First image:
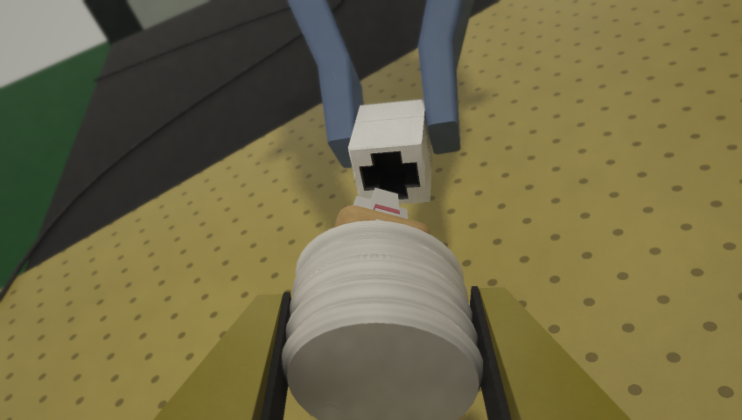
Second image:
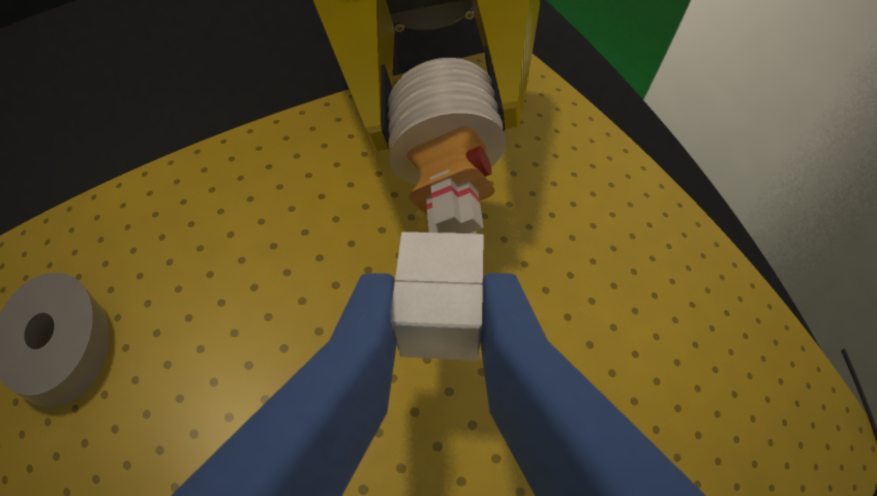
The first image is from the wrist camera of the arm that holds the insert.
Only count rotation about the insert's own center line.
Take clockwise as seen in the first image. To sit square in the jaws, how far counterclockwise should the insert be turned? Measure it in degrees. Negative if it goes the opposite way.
19.6
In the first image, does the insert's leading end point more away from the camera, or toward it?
Away
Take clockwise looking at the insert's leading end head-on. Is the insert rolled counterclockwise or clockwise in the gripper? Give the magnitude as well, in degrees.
Counterclockwise, 19.6 deg
